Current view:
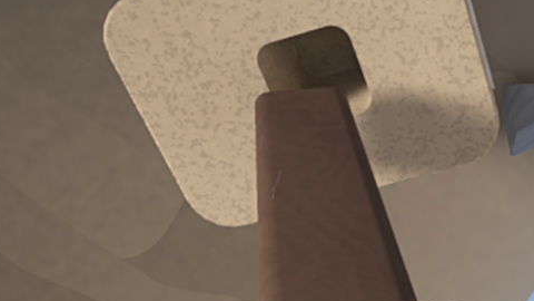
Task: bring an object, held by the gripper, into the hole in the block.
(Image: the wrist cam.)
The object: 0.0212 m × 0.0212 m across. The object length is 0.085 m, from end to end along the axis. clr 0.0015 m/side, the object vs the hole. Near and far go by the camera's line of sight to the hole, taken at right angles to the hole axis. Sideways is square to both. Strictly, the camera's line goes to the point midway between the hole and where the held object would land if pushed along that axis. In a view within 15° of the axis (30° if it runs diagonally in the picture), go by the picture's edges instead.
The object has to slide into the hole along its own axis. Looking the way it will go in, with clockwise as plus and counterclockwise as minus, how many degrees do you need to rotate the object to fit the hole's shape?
-17°
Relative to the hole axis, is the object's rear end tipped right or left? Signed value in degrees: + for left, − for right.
-11
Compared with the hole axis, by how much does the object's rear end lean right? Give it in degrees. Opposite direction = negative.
11
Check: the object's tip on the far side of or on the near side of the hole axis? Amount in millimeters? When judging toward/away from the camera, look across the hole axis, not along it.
Far side, 8.0 mm
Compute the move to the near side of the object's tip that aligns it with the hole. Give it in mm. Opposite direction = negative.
8.0
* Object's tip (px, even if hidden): x=303, y=129
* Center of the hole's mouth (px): x=315, y=79
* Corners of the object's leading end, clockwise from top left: x=258, y=95, x=341, y=89, x=345, y=161, x=266, y=169
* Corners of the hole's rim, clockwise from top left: x=250, y=48, x=344, y=20, x=376, y=109, x=288, y=134
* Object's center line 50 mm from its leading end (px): x=323, y=240
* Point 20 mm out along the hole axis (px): x=304, y=109
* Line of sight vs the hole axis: 21 degrees
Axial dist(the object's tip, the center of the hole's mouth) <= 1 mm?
No
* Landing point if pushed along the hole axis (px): x=310, y=109
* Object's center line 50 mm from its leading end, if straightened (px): x=264, y=244
